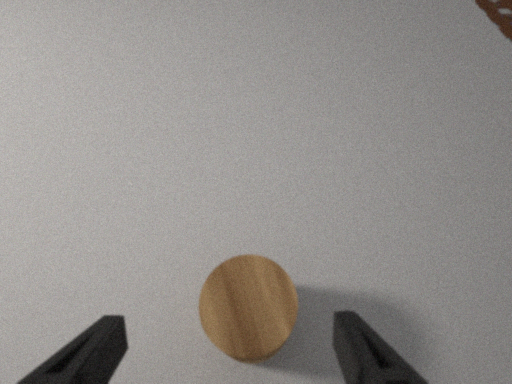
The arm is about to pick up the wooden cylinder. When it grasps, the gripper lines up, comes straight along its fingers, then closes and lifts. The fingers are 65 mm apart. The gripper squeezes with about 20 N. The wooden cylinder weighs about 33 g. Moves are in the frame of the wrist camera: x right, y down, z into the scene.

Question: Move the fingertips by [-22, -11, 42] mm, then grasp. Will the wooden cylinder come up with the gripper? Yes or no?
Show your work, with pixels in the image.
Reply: Open fingertips: [117, 263] and [260, 260]
Their height above the table: 38 mm
Way in: a finger hits the wooden cylinder at [263, 282].
Answer: No

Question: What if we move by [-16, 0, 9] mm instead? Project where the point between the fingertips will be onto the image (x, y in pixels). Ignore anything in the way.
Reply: [186, 317]

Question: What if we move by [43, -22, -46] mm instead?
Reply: [467, 321]
